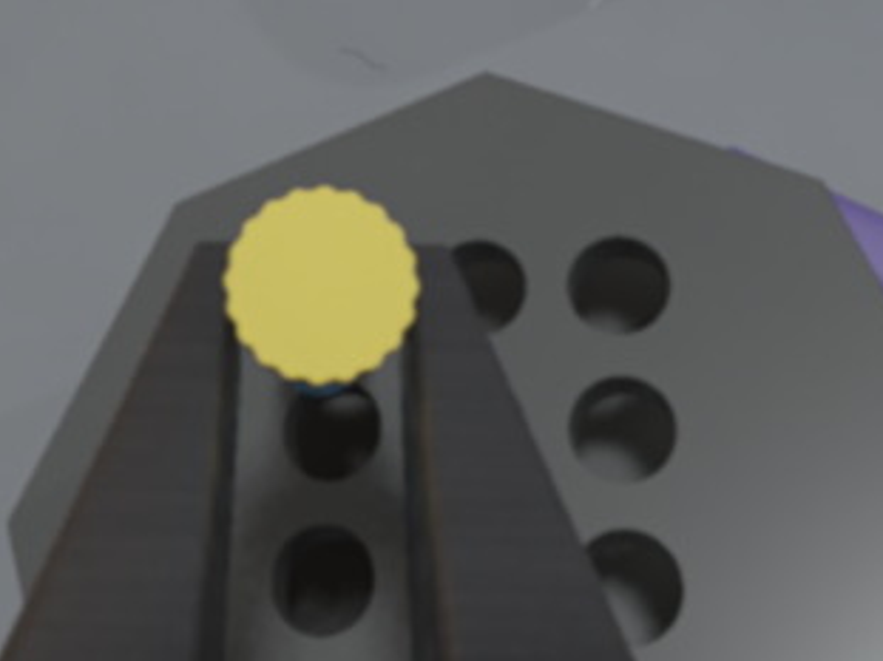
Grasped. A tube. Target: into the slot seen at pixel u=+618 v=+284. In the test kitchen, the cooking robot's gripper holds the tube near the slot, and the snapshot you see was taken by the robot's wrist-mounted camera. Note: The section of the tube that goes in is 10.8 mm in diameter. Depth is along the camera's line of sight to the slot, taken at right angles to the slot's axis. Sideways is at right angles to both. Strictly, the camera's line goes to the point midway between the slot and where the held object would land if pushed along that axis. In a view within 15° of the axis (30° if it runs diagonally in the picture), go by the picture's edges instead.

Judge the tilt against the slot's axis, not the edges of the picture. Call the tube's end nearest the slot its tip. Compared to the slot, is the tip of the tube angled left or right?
Left.

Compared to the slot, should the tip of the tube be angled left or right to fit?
Right.

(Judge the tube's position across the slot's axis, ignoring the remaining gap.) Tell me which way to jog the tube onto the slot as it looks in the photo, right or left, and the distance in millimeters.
Right, 33.8 millimeters

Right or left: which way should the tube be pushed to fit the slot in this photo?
It should be pushed to the right.

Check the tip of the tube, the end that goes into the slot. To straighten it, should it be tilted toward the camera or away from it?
Toward the camera
